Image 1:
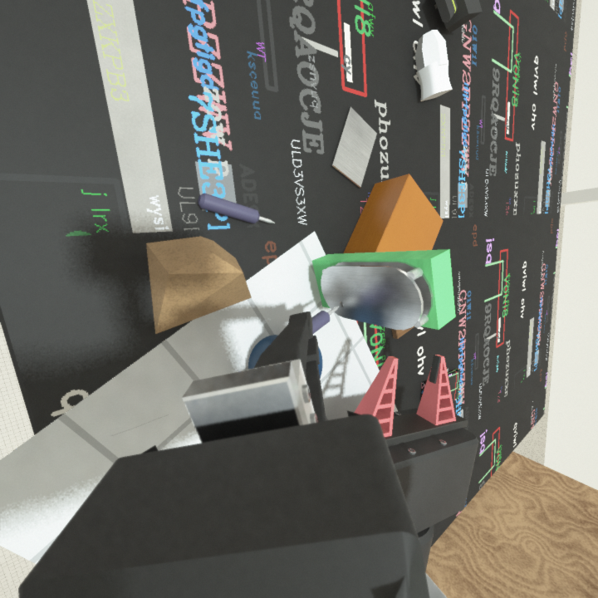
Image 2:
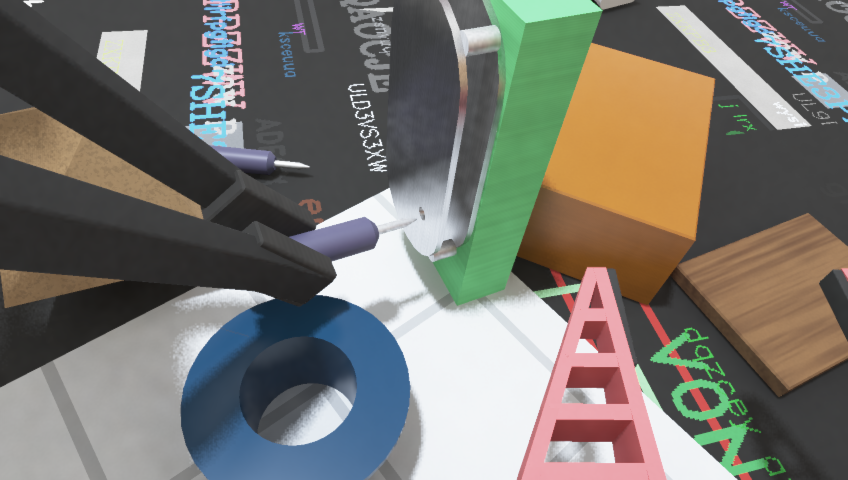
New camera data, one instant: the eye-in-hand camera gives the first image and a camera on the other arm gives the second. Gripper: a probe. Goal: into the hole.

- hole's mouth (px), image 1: [341, 304]
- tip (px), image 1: [339, 306]
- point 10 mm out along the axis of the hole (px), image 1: [330, 309]
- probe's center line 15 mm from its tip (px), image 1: [324, 316]
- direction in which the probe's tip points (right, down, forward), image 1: [0.70, -0.44, 0.56]
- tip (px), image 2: [416, 219]
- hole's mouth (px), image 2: [422, 213]
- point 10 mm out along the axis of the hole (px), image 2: [388, 223]
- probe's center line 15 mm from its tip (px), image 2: [367, 233]
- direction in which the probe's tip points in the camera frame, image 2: [0.86, -0.26, 0.45]
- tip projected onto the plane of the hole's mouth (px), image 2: [422, 217]
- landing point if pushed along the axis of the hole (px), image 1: [341, 305]
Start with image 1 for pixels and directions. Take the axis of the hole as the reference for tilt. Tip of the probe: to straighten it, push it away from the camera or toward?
Toward
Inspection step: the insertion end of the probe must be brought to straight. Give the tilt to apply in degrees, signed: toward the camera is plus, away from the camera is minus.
3°
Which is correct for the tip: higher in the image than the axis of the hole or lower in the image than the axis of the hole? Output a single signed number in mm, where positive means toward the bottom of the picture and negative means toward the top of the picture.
0.3
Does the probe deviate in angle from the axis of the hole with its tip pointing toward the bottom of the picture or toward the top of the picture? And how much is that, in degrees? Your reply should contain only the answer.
7° up
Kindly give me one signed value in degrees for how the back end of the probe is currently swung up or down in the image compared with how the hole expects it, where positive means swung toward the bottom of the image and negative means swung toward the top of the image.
+7°
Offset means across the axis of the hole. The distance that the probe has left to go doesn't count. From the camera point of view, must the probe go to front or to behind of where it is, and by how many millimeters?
To front, 0.9 mm
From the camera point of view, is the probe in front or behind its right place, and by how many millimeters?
Behind, 0.9 mm
